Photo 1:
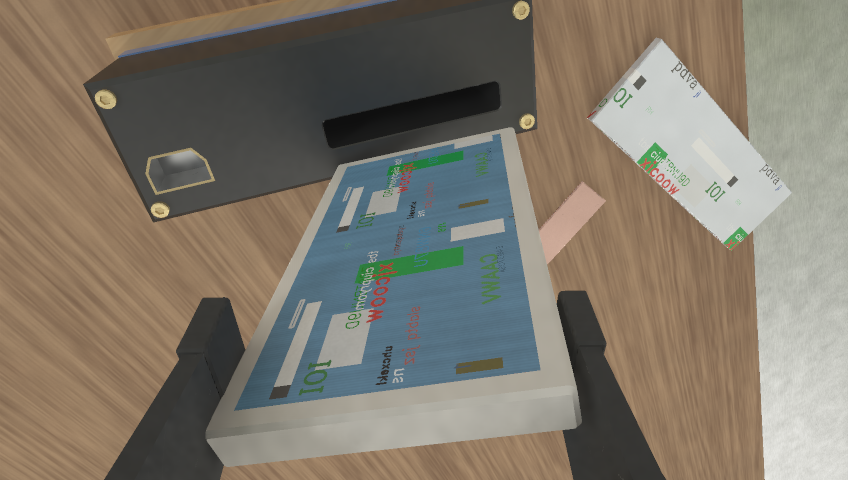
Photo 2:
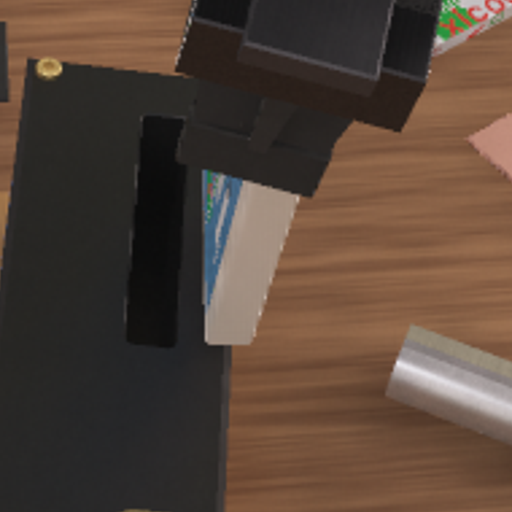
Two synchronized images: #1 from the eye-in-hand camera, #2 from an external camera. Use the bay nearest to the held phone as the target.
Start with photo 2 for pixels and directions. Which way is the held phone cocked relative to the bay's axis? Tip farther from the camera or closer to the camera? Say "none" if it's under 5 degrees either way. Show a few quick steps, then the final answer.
Tip at (224, 204)
10 mm back along its center line: (229, 186)
If it were straight, that would be at (231, 175)
The difference has a component of 9.8 px closer to the camera
At about 3.36 px/mm, that's 9.8 / 3.36 = 2.9 mm
Its rear end leans asin(2.9 / 10) = 17° that way, so its tip points farther from the camera
Final answer: Farther
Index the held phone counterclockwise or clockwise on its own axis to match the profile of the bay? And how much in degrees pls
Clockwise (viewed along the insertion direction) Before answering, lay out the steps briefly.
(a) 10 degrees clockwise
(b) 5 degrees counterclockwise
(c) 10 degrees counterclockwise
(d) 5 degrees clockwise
Across its tip, its midline runs from (206, 204) to (243, 205)
Matched to the bay, that would run from (206, 202) to (243, 206)
So it's rolled about 5° counterclockwise
Final answer: d
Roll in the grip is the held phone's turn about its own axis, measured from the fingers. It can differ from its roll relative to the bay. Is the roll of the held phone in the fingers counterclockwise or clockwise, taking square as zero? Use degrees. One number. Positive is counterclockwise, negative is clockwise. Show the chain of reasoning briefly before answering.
Across its tip, its midline runs from (206, 204) to (243, 205)
Square in the fingers, that would run from (206, 200) to (243, 209)
So it's rolled about 13° counterclockwise
Final answer: 13
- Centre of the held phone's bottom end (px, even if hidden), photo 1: (425, 158)
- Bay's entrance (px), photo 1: (414, 115)
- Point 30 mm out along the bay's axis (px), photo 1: (433, 141)
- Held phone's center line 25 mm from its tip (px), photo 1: (421, 187)
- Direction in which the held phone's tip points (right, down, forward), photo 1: [0.06, -0.53, 0.85]
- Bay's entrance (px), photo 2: (158, 225)
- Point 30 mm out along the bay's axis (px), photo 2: (174, 137)
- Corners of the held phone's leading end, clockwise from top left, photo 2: (203, 73), (240, 74), (247, 342), (209, 341)
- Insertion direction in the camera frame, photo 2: [-0.05, 0.64, 0.76]
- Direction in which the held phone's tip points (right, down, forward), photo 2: [0.01, 0.40, 0.92]
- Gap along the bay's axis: 10.1 mm
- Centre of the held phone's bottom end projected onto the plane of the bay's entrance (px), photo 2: (218, 233)
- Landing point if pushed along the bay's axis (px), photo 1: (419, 149)
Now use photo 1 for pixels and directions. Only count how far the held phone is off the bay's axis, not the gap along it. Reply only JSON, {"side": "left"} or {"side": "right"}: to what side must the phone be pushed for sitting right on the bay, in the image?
{"side": "left"}
